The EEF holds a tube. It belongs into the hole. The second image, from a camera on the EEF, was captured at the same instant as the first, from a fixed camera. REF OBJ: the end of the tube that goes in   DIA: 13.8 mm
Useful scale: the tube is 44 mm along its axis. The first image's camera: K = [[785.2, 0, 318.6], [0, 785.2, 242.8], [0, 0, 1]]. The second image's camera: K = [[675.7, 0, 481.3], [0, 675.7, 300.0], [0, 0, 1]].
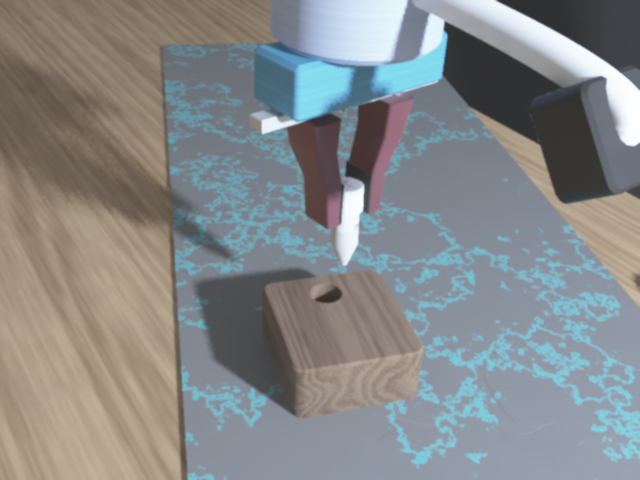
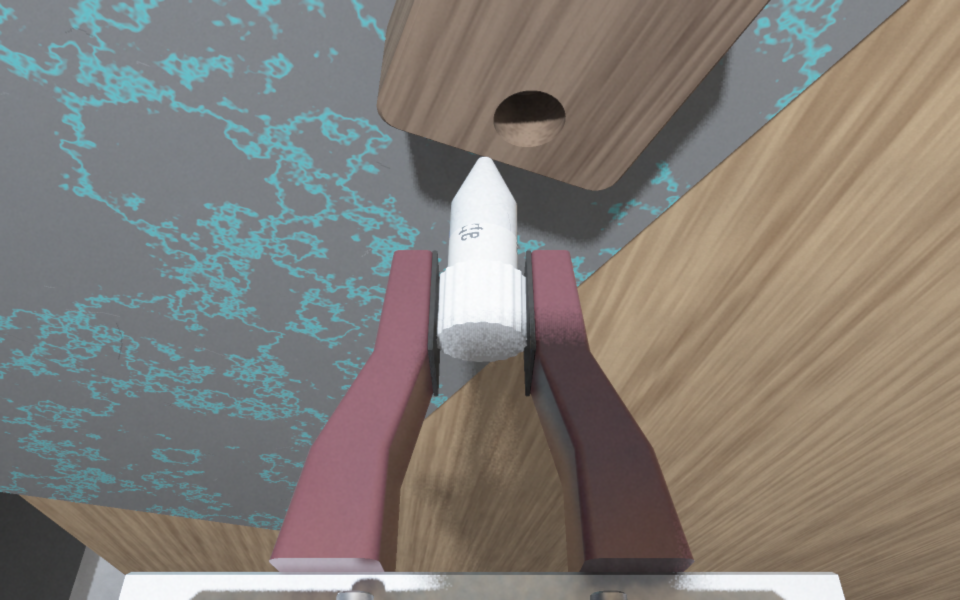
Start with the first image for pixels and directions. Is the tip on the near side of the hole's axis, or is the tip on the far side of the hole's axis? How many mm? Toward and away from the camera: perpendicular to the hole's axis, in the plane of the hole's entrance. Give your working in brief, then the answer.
The first image: tip at (343, 263), hole at (325, 293)
The second image: tip at (485, 162), hole at (529, 119)
Let g be the gap along the axis, d the offset away from the first image's camera, and s the offset to the right in the first image
s ≈ 7.8 mm
In the first image it looks 15.4 mm out along the axis: 0.8 g + 0.6 d - 0.01 s = 15.4
In the second image it looks -10.2 mm across the axis (right is positive): -0.75 d - 0.66 s = -10.2
Solving: g = 14.3 mm, d = 6.7 mm
Answer: far side, 6.7 mm
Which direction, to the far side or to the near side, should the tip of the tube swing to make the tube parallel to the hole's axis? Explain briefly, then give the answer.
Tip at (343, 263)
30 mm back along its center line: (344, 210)
If it were straight, that would be at (347, 212)
The difference has a component of 2.4 px to the far side
At about 1.05 px/mm, that's 2.4 / 1.05 = 2.3 mm
Its back end leans asin(2.3 / 30) = 4° that way, so its tip points to the near side
Answer: far side
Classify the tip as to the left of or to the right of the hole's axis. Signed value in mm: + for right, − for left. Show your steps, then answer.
Tip at (343, 263), hole at (325, 293)
Gap along the axis ≈ 14.2 mm
Pushed straight in, it lands at (341, 286)
Its miss has a component of 15.4 px right
Scale that way ≈ 1.96 px/mm
Offset = 15.4 / 1.96 = 7.9 mm
Answer: 7.9
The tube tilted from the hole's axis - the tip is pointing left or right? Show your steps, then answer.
Tip at (343, 263)
30 mm back along its center line: (344, 210)
If it were straight, that would be at (347, 212)
The difference has a component of 2.7 px left
At about 2.06 px/mm, that's 2.7 / 2.06 = 1.3 mm
Its back end leans asin(1.3 / 30) = 2° that way, so its tip points right
Answer: right
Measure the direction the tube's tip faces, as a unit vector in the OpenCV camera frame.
[-0.01, 0.88, 0.48]
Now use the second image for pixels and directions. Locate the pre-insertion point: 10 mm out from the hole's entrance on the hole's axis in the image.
(531, 150)
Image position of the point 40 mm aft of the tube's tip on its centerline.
(481, 324)
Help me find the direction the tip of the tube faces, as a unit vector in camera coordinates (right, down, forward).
[0.02, -0.87, 0.49]
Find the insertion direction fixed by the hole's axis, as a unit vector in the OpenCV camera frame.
[0.00, -0.82, 0.57]
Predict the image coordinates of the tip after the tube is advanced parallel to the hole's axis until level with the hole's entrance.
(484, 118)
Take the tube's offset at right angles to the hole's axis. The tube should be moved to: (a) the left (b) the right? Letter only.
b
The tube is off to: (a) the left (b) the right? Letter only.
a
